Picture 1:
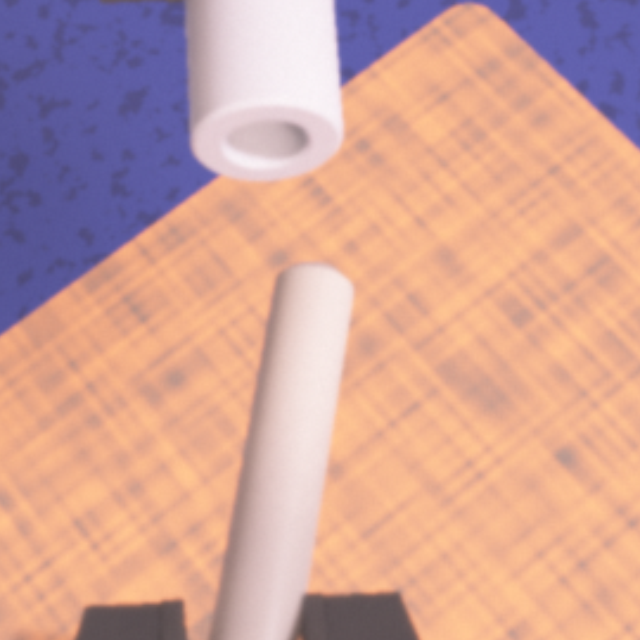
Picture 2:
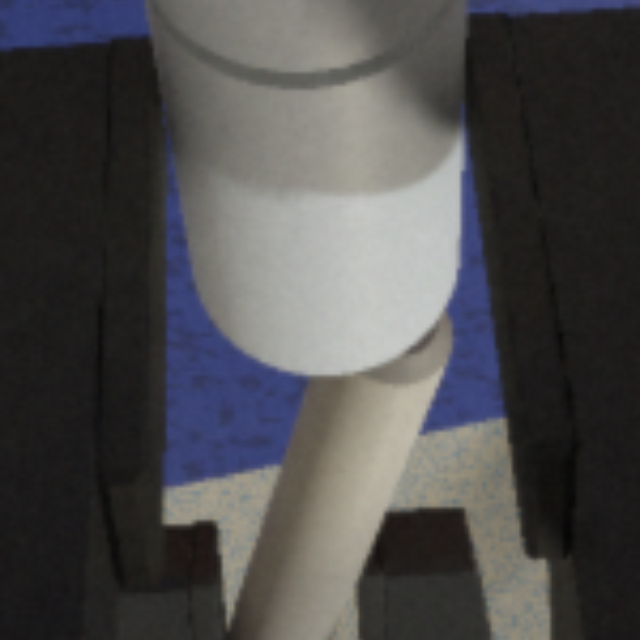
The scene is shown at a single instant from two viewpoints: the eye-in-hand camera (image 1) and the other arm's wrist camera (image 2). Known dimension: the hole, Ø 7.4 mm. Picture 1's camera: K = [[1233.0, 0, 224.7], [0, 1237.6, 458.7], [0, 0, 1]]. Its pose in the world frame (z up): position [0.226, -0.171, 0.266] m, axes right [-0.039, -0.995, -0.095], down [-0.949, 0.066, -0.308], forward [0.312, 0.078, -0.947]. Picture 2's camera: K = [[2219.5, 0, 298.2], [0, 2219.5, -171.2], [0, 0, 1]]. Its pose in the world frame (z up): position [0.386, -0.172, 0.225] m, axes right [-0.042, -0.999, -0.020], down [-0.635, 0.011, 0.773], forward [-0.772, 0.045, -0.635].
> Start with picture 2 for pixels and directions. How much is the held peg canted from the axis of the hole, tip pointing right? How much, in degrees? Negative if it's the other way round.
12
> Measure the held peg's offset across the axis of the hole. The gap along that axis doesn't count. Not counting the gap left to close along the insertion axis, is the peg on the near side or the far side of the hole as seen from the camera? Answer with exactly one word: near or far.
far
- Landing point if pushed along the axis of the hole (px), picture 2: (394, 216)
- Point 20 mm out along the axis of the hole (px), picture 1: (279, 356)
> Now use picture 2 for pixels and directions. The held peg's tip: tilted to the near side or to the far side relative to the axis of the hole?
Far side
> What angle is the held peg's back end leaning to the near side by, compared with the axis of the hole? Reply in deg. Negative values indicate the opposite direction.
6
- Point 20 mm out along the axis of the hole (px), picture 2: (336, 412)
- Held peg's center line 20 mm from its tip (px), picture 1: (279, 487)
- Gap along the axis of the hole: 12.0 mm
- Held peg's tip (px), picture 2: (396, 318)
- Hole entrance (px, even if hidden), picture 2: (325, 253)
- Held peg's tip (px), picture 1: (315, 275)
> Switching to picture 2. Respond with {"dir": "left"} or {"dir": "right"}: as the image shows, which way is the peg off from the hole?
{"dir": "right"}
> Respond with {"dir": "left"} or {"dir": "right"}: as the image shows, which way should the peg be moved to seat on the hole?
{"dir": "left"}
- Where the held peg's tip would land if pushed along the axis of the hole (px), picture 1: (307, 153)
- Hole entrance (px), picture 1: (267, 144)
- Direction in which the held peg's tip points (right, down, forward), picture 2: [0.17, -0.69, -0.71]
